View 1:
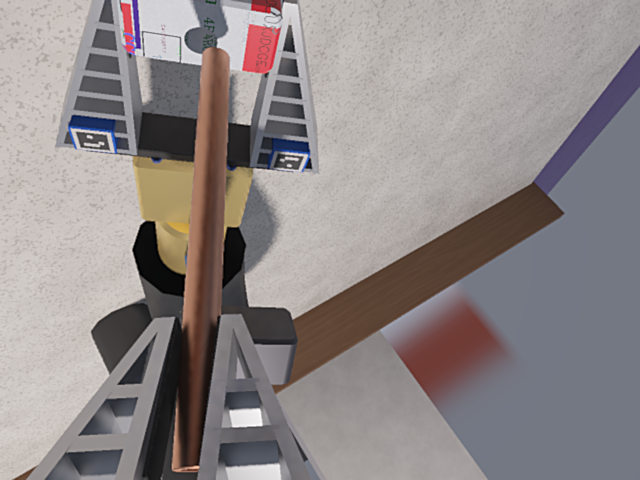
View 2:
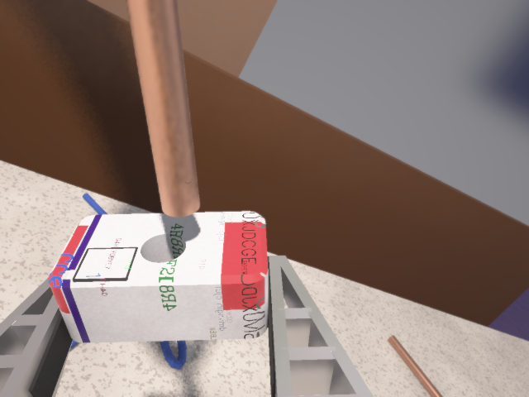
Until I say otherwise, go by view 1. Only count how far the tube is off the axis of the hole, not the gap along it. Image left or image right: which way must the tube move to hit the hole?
Image left
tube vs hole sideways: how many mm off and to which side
5 mm, right
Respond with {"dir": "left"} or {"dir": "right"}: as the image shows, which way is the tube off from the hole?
{"dir": "right"}
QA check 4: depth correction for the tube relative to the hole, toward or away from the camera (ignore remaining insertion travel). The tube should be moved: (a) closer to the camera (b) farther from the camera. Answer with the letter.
b
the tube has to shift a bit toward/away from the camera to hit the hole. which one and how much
away, 3 mm
